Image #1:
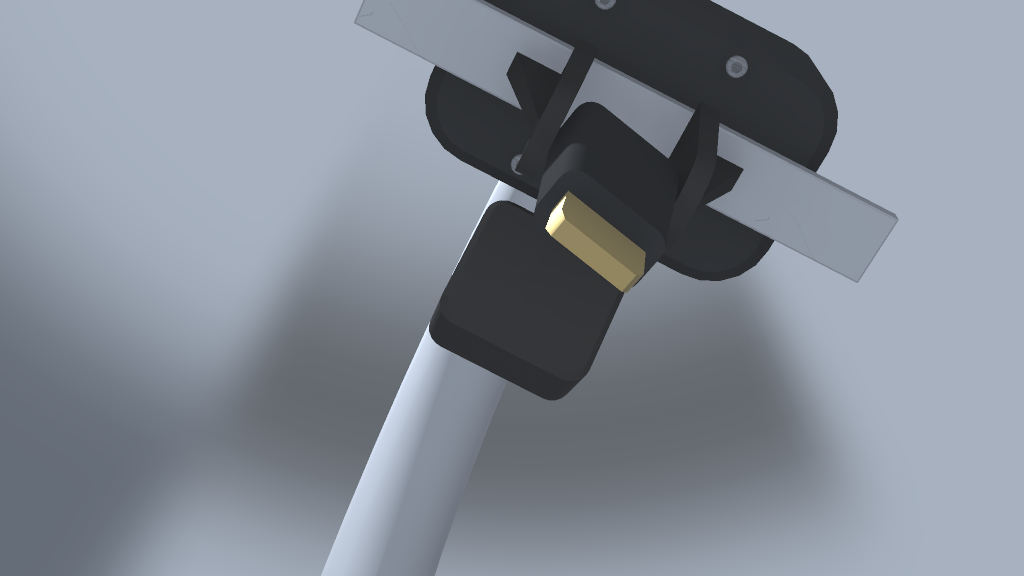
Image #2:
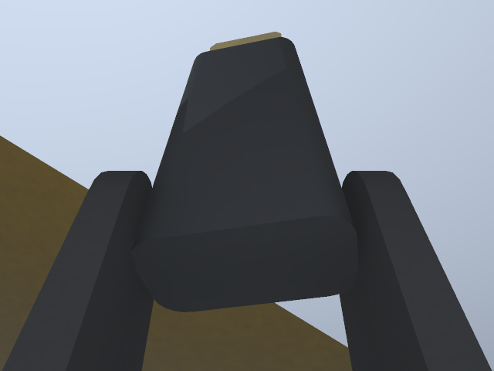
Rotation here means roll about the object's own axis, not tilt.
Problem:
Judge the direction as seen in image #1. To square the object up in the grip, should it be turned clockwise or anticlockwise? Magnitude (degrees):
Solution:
anticlockwise, 12°
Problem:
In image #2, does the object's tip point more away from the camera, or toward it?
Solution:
away
